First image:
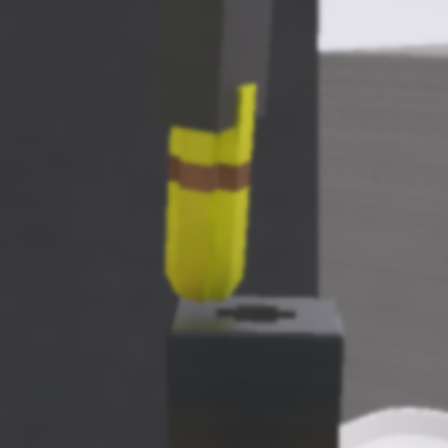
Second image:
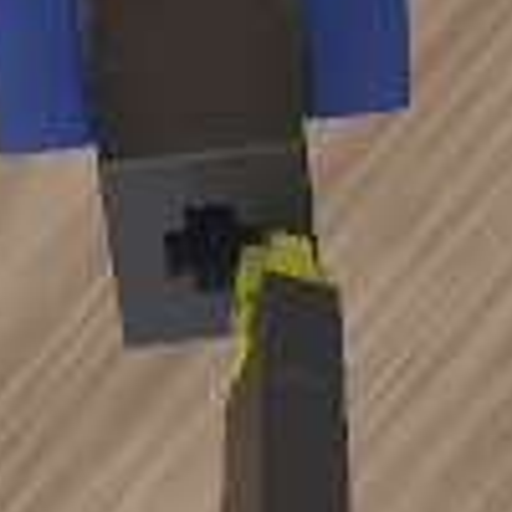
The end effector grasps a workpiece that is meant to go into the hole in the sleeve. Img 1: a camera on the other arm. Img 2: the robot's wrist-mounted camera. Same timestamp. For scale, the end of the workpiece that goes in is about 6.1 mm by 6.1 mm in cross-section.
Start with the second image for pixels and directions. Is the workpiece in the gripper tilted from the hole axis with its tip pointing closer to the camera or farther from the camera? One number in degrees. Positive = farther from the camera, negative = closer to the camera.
6
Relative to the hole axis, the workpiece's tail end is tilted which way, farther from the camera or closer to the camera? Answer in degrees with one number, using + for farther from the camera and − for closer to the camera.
-6
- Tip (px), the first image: (203, 295)
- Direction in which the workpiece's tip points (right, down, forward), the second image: [-0.01, -0.54, 0.84]
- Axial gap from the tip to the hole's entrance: 1.2 mm
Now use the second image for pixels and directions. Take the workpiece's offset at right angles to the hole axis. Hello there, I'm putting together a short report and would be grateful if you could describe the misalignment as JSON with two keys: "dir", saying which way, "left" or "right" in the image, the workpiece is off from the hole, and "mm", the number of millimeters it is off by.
{"dir": "right", "mm": 4.7}
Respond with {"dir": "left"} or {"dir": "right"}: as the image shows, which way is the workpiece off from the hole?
{"dir": "right"}
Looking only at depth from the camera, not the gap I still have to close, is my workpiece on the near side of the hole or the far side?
It's on the far side.
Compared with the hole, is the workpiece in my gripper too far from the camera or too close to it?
It's too far from the camera.
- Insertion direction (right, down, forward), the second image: [-0.08, -0.62, 0.78]
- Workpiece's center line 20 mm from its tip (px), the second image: (282, 382)
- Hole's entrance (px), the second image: (213, 249)
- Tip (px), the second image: (282, 265)
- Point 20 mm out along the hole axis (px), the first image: (260, 66)
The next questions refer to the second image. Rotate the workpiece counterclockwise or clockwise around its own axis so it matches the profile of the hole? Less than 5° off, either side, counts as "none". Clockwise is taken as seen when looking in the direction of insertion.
Counterclockwise
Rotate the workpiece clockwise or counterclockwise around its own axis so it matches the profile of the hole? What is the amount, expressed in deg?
21° counterclockwise
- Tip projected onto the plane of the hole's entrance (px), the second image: (280, 257)
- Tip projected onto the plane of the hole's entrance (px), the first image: (203, 309)
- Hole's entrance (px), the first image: (256, 313)
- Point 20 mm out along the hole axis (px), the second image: (227, 390)
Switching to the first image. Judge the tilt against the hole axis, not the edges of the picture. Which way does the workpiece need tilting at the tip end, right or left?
Right
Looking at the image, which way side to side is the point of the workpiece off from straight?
Left
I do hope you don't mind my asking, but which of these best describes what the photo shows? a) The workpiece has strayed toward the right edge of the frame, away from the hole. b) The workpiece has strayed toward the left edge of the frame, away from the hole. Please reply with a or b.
b
